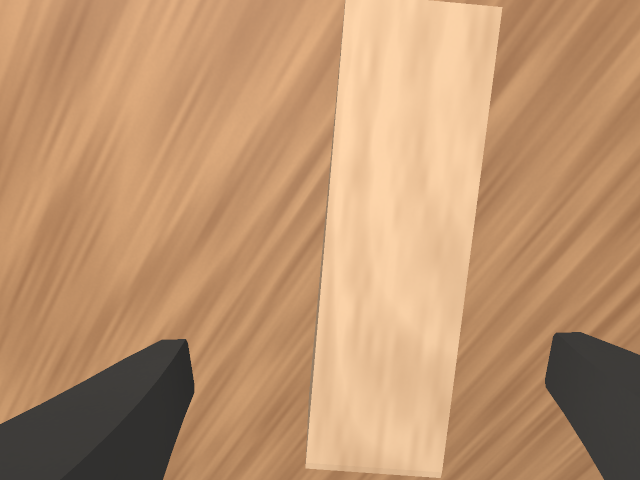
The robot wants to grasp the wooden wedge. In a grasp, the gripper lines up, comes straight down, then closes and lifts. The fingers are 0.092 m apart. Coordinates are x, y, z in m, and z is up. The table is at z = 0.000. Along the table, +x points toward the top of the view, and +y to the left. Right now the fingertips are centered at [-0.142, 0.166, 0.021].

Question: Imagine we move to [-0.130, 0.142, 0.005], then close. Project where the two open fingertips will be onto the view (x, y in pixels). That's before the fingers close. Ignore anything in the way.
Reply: [285, 295] and [612, 289]

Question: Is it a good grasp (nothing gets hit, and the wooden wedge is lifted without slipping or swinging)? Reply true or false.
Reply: true

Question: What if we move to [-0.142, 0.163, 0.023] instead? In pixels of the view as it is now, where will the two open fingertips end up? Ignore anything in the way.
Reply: [199, 369] and [564, 363]

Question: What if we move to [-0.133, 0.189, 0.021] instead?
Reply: [96, 335] and [462, 328]
